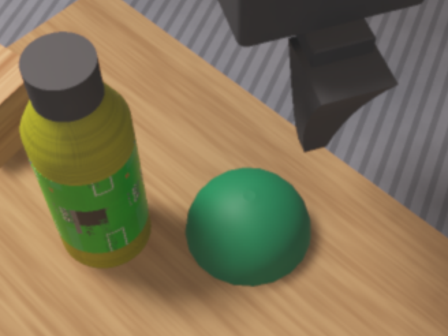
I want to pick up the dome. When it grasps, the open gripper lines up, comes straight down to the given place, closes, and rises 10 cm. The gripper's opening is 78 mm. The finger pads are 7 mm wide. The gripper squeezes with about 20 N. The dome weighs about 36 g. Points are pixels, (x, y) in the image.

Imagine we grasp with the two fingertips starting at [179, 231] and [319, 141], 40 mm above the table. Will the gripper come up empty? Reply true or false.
true
